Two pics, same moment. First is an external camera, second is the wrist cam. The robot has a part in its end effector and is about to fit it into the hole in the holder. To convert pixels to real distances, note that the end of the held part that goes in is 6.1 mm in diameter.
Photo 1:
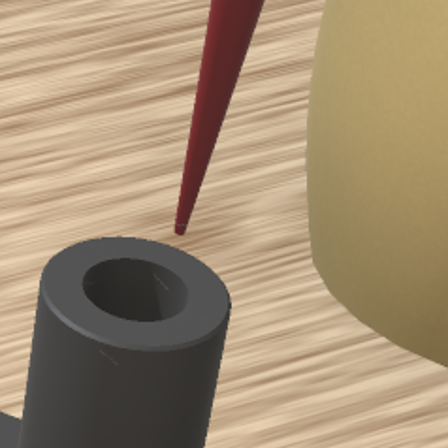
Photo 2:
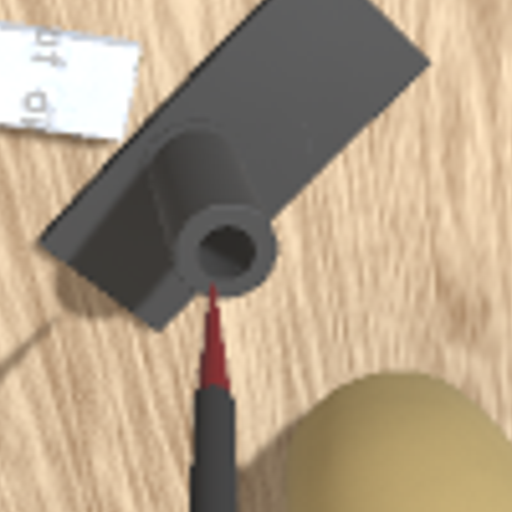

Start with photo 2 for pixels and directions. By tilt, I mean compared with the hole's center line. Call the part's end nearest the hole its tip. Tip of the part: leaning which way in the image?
Right
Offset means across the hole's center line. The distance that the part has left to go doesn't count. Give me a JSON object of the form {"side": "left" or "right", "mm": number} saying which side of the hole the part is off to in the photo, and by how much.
{"side": "left", "mm": 5}
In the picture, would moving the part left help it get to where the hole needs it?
No
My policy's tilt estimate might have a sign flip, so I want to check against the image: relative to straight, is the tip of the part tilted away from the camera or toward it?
The tip is tilted away from the camera.
